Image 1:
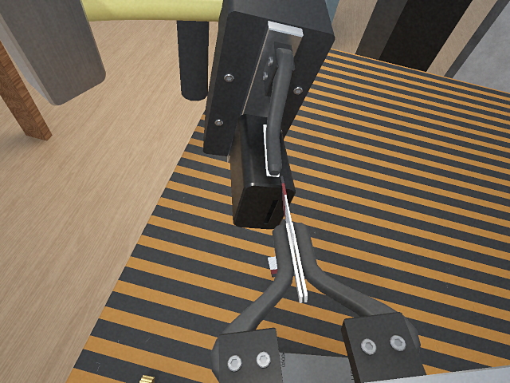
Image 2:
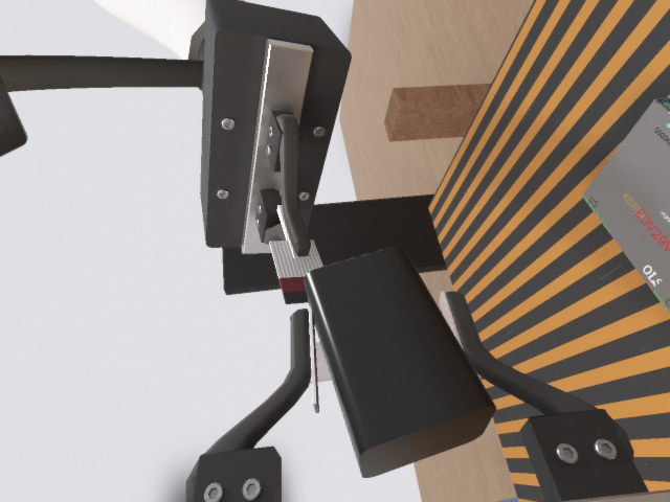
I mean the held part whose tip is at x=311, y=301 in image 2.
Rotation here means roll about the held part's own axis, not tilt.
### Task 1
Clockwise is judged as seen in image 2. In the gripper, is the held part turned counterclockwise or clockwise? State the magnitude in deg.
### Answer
0°
